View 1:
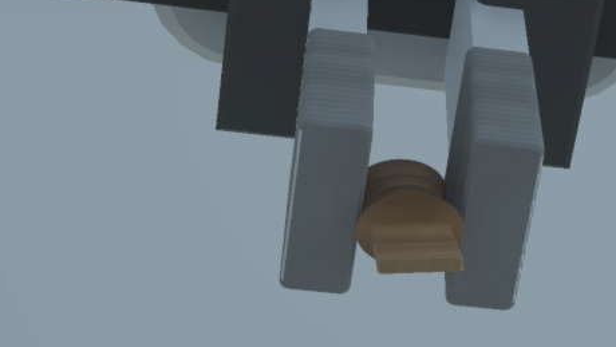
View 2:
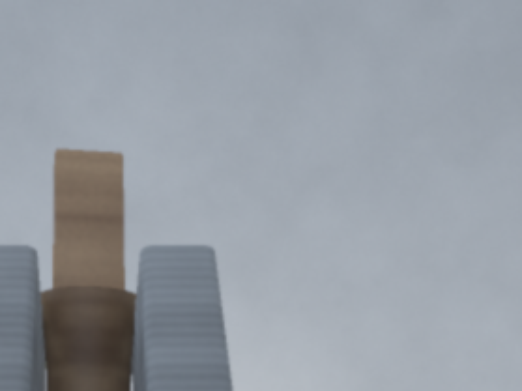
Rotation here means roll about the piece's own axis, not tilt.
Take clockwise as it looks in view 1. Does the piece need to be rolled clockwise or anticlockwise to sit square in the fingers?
clockwise
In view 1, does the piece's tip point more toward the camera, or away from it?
toward
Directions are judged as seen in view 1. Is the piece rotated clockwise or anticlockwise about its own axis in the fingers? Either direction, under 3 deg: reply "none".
anticlockwise
